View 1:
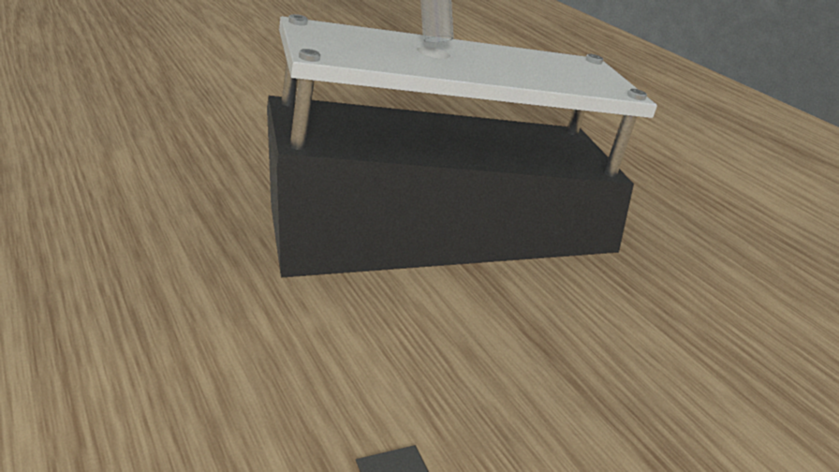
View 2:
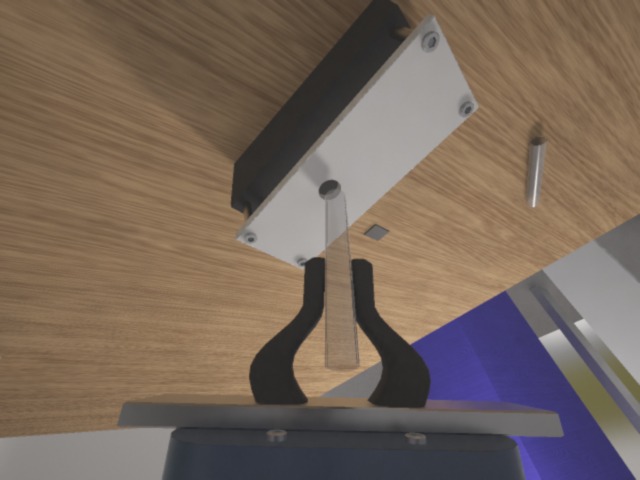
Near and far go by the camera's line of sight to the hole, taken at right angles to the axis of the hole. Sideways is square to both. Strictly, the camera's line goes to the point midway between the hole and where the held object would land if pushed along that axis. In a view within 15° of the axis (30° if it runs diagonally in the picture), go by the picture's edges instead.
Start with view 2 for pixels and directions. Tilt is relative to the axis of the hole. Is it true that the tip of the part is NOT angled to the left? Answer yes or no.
yes
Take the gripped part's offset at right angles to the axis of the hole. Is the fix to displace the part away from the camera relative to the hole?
No
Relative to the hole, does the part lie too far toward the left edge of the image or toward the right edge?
It lies too far toward the right edge.
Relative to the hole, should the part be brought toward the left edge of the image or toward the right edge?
It should be brought toward the left edge.
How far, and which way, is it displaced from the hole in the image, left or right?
1 mm right
